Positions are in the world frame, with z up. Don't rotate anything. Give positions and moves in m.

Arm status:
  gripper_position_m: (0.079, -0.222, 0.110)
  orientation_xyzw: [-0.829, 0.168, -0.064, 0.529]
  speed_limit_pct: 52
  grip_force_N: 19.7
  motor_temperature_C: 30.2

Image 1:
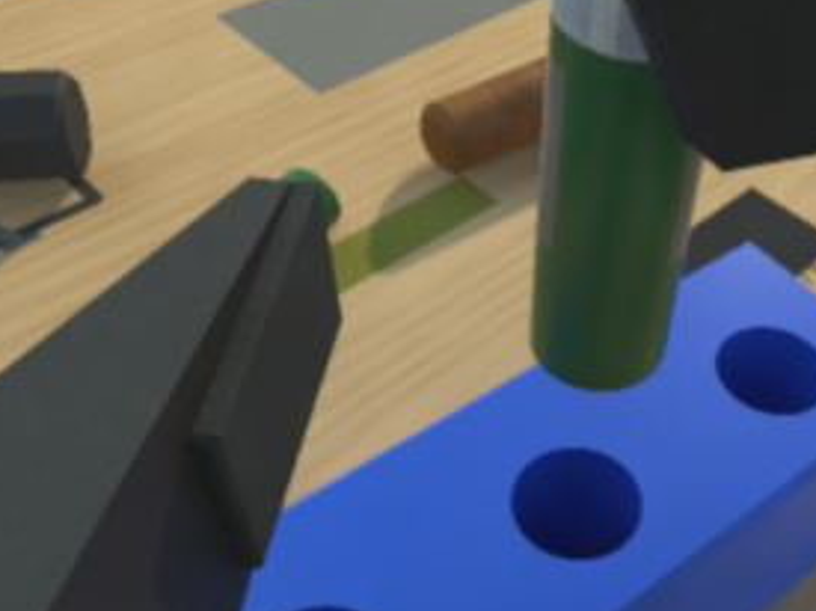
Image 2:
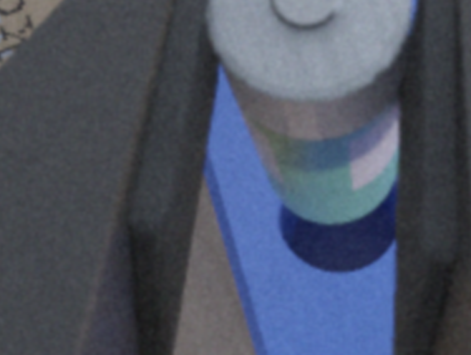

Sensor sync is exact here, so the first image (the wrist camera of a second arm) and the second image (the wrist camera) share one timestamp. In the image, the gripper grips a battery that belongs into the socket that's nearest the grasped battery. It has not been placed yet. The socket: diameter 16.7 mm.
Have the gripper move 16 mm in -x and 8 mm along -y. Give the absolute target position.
(0.063, -0.230, 0.110)
